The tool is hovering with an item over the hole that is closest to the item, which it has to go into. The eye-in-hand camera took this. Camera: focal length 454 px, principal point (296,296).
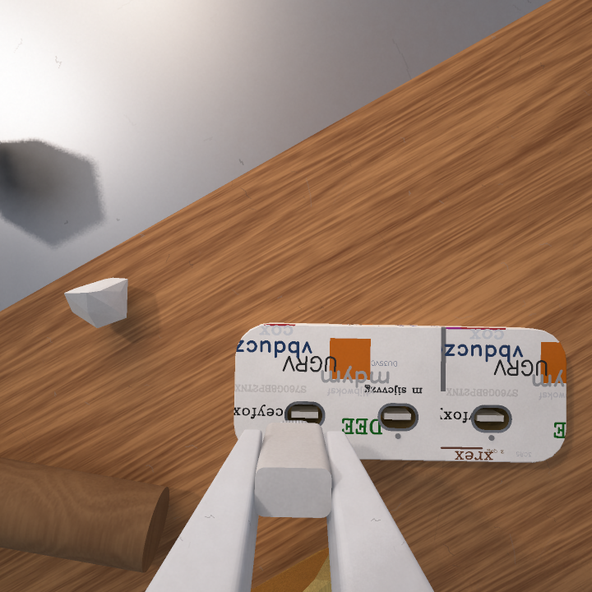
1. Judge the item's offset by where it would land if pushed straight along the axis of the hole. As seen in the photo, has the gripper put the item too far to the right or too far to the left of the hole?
It has put it too far to the left.

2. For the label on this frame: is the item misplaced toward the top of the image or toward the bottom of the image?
Bottom
